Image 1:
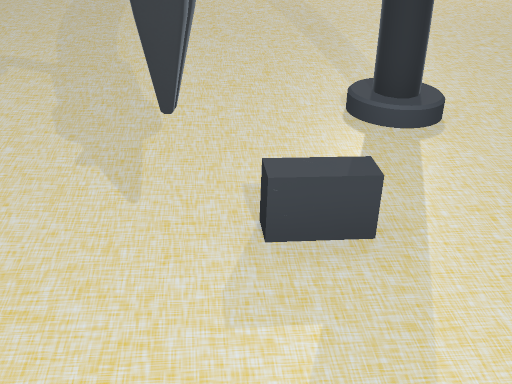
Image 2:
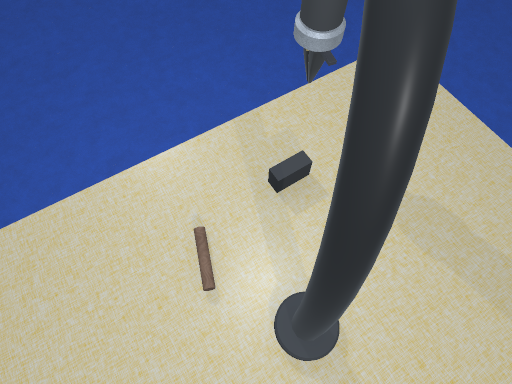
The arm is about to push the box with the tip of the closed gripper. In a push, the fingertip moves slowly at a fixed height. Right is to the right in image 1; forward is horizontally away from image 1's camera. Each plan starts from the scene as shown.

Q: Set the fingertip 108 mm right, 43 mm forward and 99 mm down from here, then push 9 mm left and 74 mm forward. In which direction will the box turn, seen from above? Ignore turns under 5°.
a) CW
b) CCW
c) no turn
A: b

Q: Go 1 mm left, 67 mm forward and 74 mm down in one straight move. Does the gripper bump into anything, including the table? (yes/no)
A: no

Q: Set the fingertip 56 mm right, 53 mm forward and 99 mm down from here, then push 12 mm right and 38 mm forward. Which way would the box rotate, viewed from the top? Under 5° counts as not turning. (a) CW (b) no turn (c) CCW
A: a

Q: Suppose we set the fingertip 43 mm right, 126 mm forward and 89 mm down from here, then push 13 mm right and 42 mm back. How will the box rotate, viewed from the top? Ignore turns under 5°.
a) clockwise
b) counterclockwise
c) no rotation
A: b

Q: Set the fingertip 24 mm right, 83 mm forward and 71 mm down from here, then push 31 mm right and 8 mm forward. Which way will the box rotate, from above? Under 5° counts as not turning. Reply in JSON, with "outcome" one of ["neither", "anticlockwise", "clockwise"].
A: {"outcome": "neither"}

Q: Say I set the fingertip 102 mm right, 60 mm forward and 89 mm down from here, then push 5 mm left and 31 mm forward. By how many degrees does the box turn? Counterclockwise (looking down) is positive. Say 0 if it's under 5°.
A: 25

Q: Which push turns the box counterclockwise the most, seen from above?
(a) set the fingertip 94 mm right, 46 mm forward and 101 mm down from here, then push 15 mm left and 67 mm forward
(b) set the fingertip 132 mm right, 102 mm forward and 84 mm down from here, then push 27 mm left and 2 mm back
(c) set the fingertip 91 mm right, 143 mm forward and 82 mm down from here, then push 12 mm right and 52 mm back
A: (a)
